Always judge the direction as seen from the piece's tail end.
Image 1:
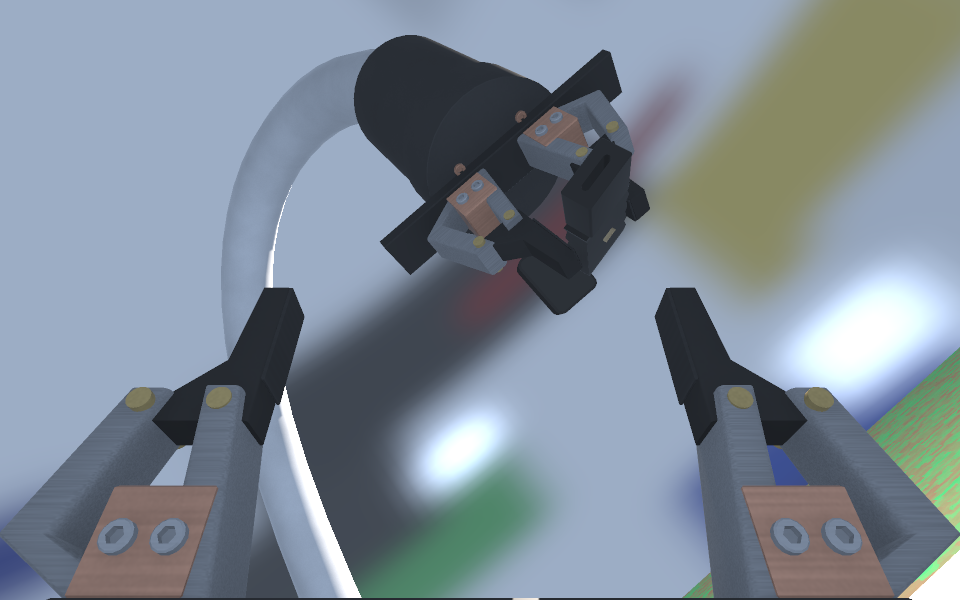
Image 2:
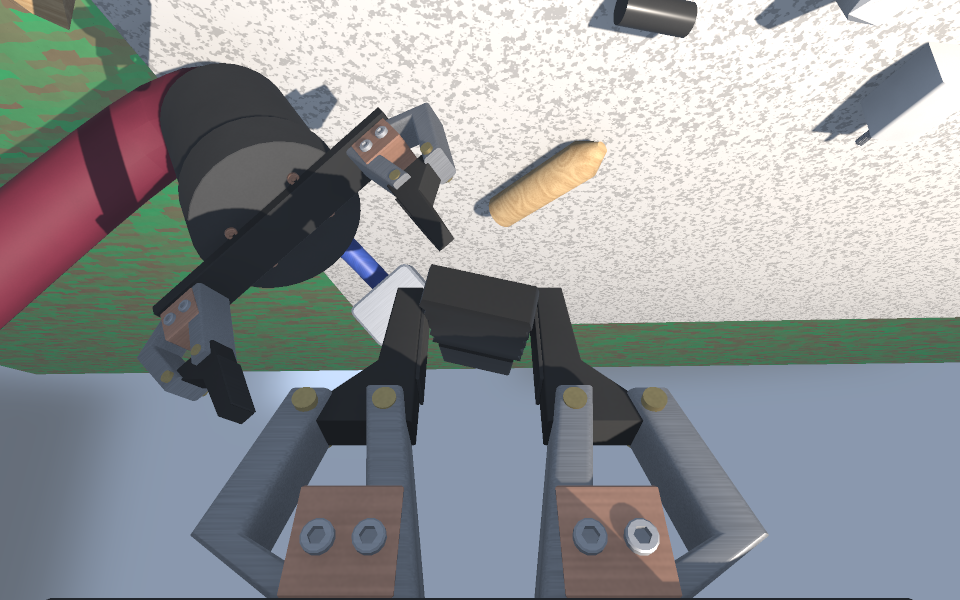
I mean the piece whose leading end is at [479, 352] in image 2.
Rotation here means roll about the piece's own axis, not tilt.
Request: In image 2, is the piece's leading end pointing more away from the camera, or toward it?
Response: away
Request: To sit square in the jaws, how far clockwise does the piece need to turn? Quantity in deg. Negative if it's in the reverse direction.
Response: -13
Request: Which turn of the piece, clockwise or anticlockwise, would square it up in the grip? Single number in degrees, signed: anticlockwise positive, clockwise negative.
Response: 13
